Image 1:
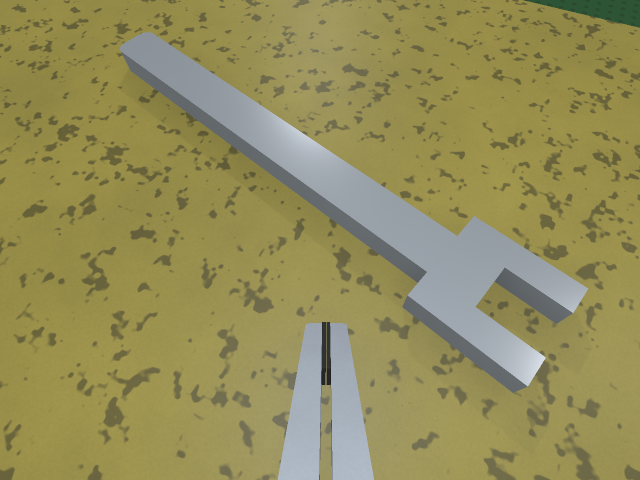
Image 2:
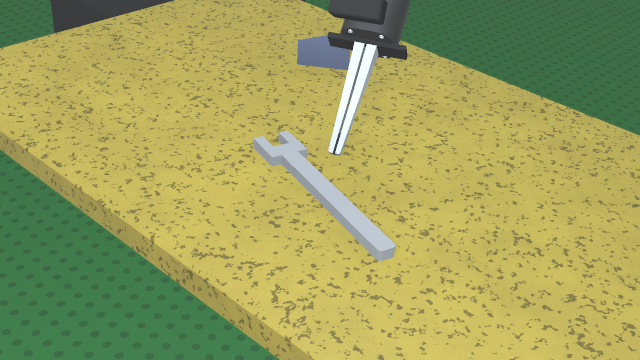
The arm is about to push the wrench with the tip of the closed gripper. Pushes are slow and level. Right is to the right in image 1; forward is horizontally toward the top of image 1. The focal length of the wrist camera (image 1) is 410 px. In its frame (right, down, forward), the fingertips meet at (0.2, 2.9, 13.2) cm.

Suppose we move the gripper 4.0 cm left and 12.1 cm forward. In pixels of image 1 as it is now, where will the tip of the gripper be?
(239, 77)

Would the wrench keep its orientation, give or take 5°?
No.

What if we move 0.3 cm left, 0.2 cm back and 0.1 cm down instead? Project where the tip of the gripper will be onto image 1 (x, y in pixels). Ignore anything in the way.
(316, 335)
